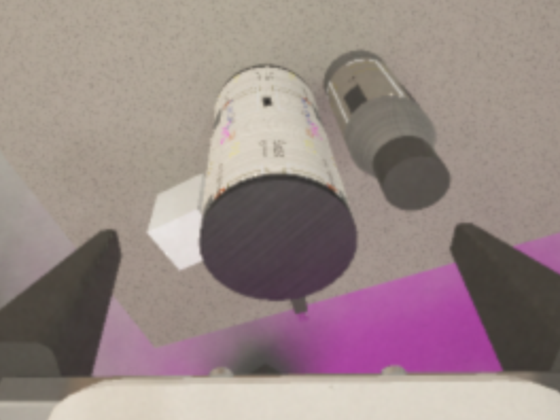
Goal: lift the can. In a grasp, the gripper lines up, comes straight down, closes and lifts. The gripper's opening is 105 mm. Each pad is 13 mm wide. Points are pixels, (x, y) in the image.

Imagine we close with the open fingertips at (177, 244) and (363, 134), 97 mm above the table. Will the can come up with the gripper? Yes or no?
Yes
